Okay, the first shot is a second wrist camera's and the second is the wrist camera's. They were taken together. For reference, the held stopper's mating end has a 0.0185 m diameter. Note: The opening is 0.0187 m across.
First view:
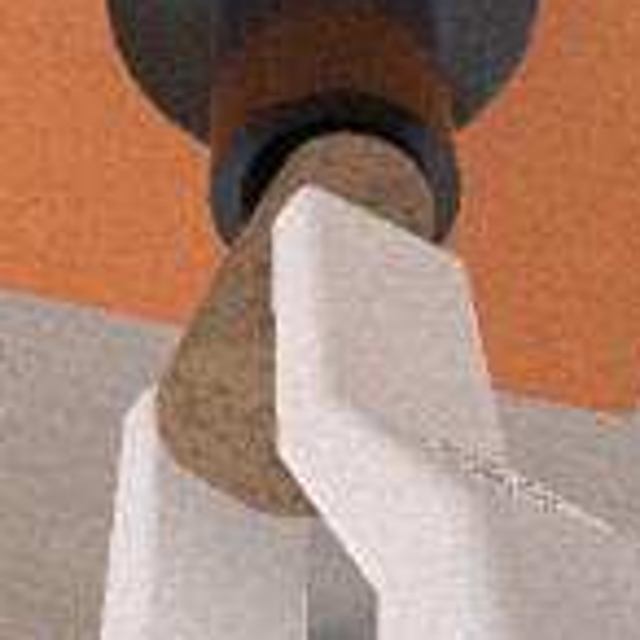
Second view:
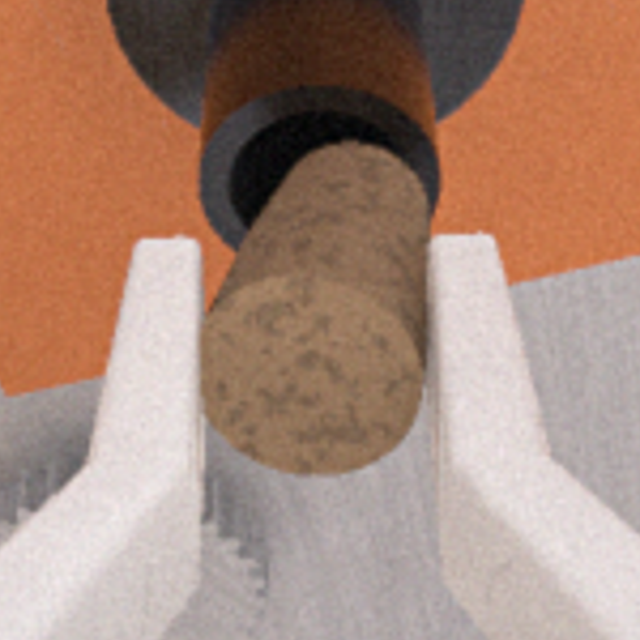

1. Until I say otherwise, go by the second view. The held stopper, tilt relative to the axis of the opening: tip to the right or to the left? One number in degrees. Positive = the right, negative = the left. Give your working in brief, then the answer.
Tip at [354, 212]
30 mm back along its center line: [310, 365]
If it were straight, that would be at [364, 426]
The difference has a component of 51.8 px to the left
At about 11.67 px/mm, that's 51.8 / 11.67 = 4.4 mm
Its back end leans asin(4.4 / 30) = 8° that way, so its tip points to the right
=> 8
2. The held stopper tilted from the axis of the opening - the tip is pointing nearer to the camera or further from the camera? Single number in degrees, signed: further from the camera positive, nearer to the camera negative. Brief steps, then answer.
Tip at [354, 212]
30 mm back along its center line: [310, 365]
If it were straight, that would be at [364, 426]
The difference has a component of 54.7 px nearer to the camera
At about 8.35 px/mm, that's 54.7 / 8.35 = 6.6 mm
Its back end leans asin(6.6 / 30) = 13° that way, so its tip points further from the camera
=> 13
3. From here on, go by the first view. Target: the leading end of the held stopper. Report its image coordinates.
[356, 199]
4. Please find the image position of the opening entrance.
[335, 196]
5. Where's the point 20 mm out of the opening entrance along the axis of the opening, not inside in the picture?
[342, 329]
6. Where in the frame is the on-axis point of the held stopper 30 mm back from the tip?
[276, 414]
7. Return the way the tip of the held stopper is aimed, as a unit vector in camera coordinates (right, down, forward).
[0.24, -0.62, 0.74]
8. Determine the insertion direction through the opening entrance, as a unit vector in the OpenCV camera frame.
[-0.03, -0.63, 0.78]
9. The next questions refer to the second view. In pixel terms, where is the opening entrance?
[319, 186]
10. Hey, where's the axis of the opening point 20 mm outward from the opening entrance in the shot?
[322, 316]
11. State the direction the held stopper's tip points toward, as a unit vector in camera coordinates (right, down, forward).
[0.13, -0.44, 0.89]
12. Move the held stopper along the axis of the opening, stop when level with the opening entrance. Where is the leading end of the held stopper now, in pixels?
[353, 186]
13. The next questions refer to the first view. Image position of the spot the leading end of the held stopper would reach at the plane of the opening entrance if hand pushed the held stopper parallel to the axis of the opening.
[354, 173]
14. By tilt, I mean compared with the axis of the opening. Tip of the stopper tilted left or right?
Right
